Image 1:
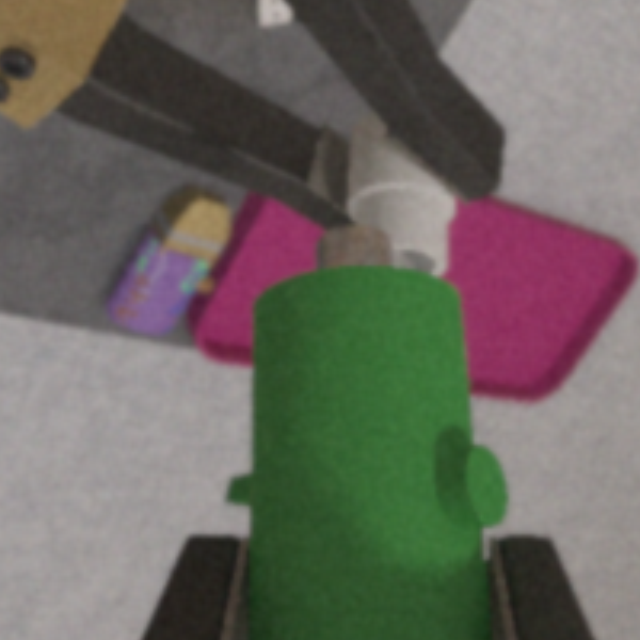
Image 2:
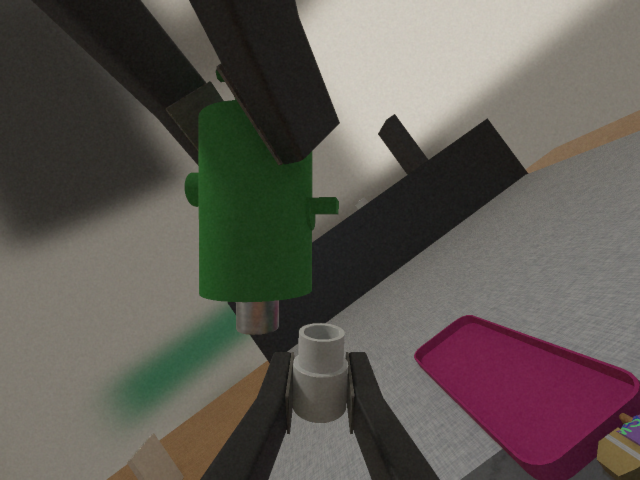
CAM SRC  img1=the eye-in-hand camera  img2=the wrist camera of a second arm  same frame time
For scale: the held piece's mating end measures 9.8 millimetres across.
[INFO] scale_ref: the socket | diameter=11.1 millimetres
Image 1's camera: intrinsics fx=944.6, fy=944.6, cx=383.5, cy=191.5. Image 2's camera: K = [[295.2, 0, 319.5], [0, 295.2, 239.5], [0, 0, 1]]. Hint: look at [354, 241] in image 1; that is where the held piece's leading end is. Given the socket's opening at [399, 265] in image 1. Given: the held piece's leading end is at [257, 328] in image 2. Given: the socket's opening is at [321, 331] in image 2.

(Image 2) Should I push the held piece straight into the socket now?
No. Tilt the held piece's tail end 4.8° to the near side, pivoting on its leading end. Move the held piece 16.9 mm right and 22.0 mm to the far side. Then push it straight in.
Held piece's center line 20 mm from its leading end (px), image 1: [360, 399]
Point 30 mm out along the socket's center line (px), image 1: [395, 460]
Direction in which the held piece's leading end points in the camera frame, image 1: [-0.05, -0.88, 0.47]
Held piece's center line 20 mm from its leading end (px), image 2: [257, 241]
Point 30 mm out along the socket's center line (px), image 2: [325, 235]
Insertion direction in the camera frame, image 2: [-0.03, 1.00, 0.09]
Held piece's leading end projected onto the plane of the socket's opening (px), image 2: [257, 369]
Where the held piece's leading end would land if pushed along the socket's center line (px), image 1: [357, 173]
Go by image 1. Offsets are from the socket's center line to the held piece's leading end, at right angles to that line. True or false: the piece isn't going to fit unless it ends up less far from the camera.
False
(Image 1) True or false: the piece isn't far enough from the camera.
True
